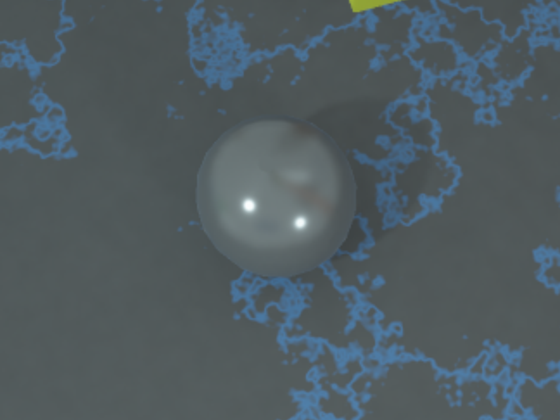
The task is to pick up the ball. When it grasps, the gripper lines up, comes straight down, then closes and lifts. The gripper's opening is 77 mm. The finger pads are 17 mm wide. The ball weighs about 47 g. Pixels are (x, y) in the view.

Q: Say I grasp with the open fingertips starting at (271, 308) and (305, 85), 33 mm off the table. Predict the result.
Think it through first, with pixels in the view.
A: Way in: clear.
The fingers overlap it by 20 mm from their tips.
Width at the pads: 50 mm
Once gripped, the pads press on it about 10° from head-on.
Weight: about 47 g
Center of mass: (277, 197), 5 mm horizontally from the middle of where it's gripped
The pads can hold that.
Answer: It's held firmly, and lifts cleanly.
